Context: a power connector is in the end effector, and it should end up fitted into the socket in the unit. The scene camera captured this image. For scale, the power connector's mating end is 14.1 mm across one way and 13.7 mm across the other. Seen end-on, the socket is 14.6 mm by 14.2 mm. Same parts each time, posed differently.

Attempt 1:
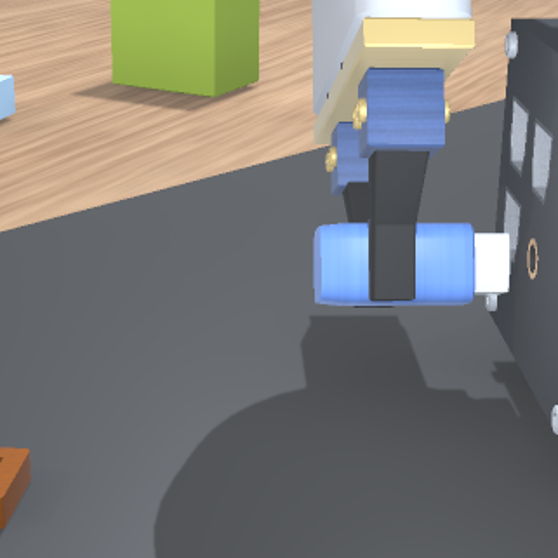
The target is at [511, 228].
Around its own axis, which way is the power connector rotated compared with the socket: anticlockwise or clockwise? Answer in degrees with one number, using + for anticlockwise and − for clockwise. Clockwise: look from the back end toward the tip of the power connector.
23.8
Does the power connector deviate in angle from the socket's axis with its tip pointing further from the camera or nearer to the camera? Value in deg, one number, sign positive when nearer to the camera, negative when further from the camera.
0.0
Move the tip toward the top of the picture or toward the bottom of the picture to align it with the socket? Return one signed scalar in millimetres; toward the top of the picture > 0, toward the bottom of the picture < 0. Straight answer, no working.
9.0
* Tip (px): [503, 265]
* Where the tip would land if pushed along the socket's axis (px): [508, 265]

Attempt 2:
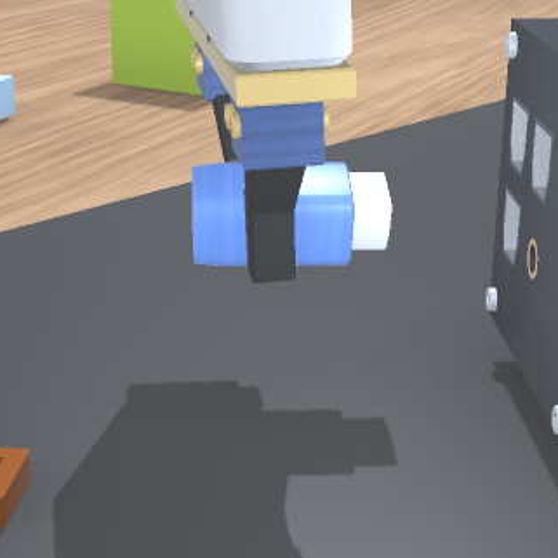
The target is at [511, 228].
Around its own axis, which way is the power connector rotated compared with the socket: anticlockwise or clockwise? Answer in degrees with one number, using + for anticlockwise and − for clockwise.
-16.9
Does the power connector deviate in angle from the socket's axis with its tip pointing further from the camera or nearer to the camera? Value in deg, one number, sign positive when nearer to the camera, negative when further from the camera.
-1.2
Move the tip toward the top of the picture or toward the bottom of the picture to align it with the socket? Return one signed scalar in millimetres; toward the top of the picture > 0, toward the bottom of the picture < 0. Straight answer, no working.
-3.4
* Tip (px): [385, 213]
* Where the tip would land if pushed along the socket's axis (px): [513, 213]

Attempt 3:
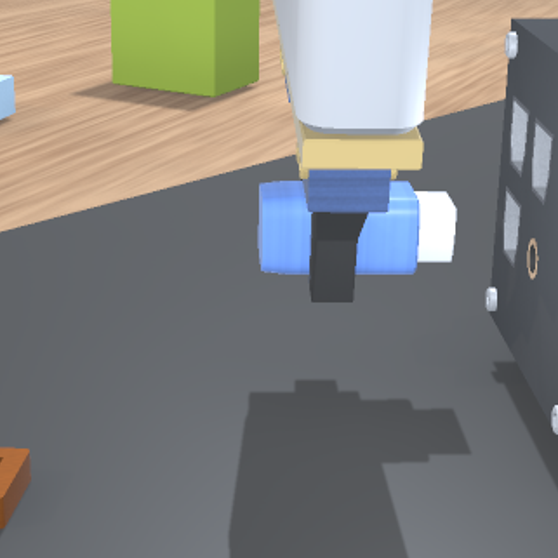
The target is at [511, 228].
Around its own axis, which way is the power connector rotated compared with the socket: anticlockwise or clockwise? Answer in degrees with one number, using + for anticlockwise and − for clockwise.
0.0
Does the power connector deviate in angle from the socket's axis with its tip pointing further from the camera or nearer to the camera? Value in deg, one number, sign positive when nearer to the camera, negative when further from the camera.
0.0
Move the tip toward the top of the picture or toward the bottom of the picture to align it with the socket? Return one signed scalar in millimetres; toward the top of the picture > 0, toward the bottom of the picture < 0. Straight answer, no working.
-0.1
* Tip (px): [449, 227]
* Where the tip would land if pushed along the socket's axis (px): [511, 227]

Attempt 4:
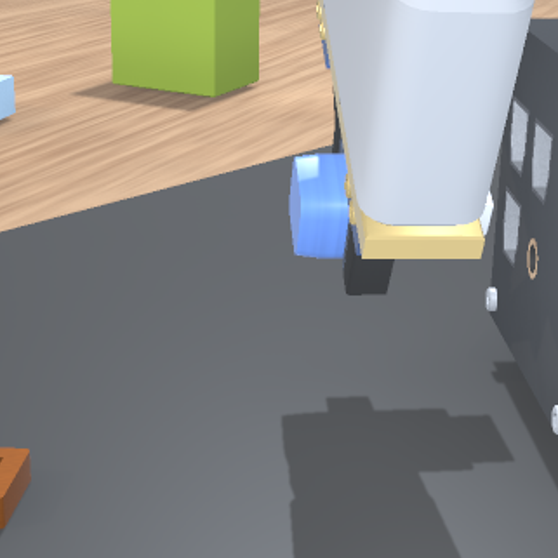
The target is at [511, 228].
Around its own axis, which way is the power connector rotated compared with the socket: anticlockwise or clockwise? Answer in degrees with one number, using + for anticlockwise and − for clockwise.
-25.3
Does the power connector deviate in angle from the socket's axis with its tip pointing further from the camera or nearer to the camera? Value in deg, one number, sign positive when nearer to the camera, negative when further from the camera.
-2.5
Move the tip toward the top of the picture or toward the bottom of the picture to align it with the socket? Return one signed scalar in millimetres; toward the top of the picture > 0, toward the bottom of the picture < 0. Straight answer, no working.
-5.0
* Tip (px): [483, 207]
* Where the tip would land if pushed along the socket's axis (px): [512, 207]

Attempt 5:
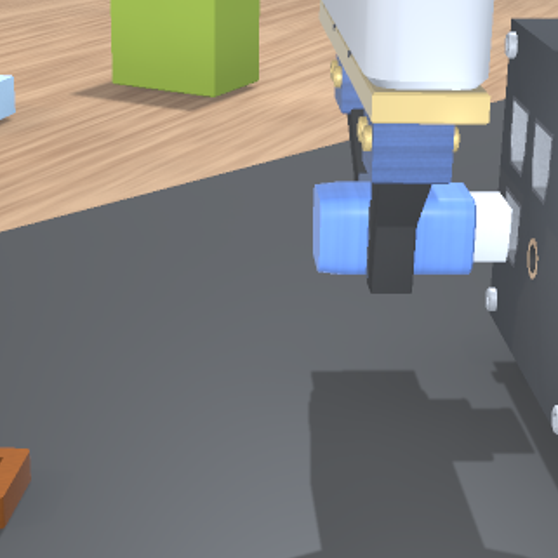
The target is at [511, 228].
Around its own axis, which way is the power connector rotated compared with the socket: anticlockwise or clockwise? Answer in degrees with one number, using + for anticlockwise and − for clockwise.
0.0
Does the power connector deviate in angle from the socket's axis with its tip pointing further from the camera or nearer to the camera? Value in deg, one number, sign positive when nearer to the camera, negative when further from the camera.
0.0
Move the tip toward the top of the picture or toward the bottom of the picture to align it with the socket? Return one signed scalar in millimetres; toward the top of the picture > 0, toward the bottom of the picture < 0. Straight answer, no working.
0.0
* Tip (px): [504, 228]
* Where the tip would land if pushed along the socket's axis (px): [511, 228]

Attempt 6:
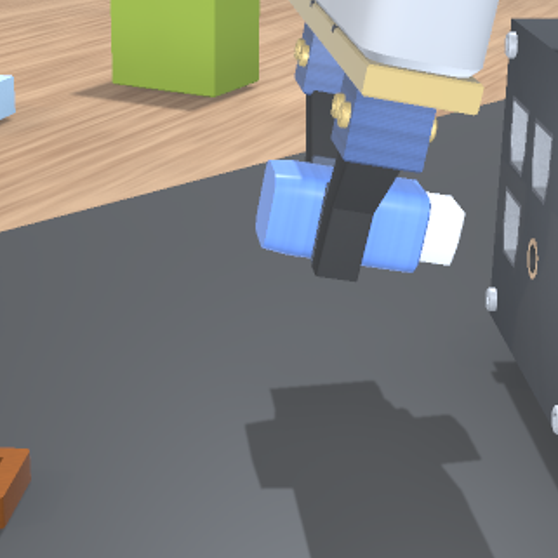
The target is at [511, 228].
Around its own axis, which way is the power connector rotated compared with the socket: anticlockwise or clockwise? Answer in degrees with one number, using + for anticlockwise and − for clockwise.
0.3
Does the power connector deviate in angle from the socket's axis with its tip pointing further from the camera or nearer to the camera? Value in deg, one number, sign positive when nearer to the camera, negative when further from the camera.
-6.0
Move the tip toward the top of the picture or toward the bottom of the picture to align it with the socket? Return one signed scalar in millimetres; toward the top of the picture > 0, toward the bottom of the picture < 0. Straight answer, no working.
1.0
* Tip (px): [452, 231]
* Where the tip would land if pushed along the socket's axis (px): [513, 232]

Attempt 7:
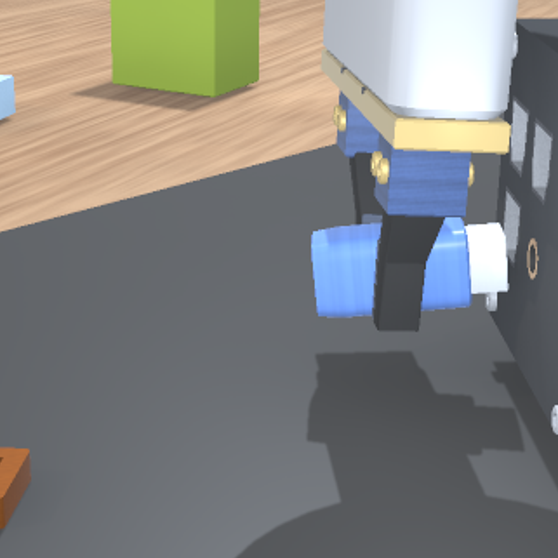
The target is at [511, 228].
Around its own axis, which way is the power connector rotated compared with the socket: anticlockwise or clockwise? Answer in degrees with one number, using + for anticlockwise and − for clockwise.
4.0
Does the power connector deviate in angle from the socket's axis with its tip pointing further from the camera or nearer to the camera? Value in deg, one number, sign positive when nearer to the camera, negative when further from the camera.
7.4
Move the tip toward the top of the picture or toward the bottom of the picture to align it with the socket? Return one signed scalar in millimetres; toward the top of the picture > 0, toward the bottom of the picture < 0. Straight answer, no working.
7.1
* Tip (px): [504, 257]
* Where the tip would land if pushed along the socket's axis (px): [512, 257]
